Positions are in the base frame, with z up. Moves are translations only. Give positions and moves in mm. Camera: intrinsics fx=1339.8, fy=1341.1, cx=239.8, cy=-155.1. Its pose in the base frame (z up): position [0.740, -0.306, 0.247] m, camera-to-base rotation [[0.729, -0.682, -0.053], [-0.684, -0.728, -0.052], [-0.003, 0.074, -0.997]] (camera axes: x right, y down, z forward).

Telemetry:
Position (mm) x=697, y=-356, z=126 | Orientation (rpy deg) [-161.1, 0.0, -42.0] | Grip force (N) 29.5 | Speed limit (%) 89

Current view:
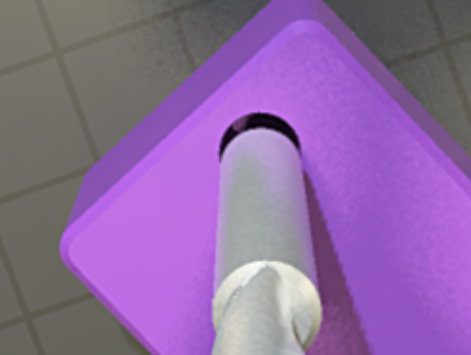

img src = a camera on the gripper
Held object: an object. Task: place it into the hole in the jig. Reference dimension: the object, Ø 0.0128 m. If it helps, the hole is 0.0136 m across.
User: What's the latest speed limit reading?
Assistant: 89%
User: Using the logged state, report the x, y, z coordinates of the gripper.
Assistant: x=697, y=-356, z=126
